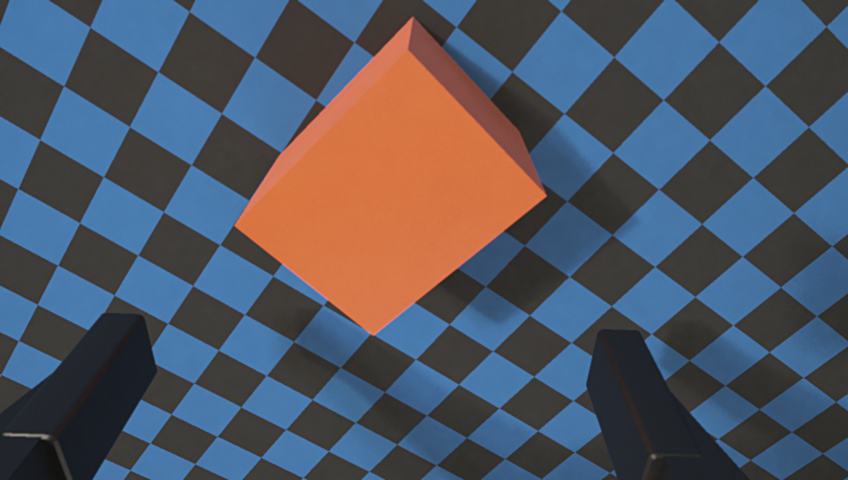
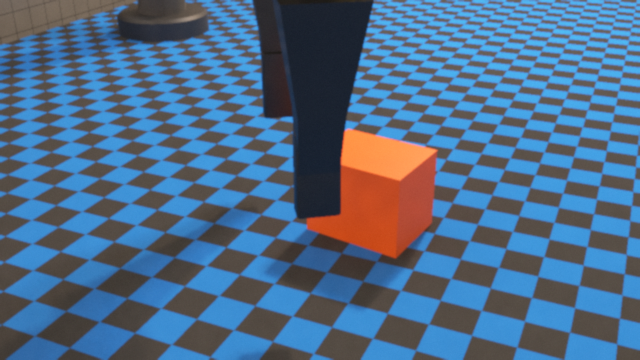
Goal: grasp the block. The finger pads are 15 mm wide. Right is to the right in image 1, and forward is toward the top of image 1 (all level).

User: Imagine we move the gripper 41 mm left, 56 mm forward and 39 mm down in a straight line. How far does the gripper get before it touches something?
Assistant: About 41 mm
